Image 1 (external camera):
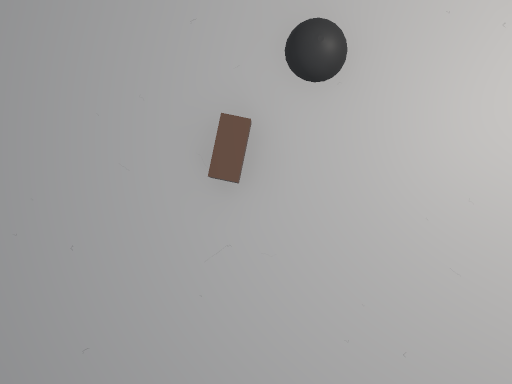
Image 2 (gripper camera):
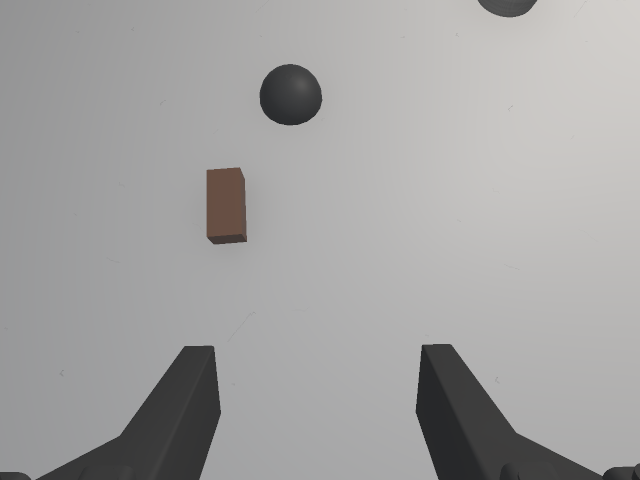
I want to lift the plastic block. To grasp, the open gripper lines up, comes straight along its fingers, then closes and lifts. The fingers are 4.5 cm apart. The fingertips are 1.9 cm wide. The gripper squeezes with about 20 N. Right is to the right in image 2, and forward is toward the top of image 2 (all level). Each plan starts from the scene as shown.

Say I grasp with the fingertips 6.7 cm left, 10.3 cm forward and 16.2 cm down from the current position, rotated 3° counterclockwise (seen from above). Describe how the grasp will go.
It's held firmly, and lifts cleanly.

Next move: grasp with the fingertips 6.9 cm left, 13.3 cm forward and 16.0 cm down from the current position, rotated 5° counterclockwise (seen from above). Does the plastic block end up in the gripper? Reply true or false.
true

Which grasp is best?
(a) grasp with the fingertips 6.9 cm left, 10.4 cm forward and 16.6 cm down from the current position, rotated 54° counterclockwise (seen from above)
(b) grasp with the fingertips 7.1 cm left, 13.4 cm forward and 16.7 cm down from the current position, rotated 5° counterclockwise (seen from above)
(b)

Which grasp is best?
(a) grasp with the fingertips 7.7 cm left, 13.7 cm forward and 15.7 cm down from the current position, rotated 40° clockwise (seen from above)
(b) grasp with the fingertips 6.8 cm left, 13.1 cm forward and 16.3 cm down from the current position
(b)

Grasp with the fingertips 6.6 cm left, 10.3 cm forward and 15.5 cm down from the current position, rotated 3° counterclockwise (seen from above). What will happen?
It's held firmly, and lifts cleanly.

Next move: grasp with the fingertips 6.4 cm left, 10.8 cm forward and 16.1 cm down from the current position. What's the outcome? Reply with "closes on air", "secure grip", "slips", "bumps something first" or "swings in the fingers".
secure grip
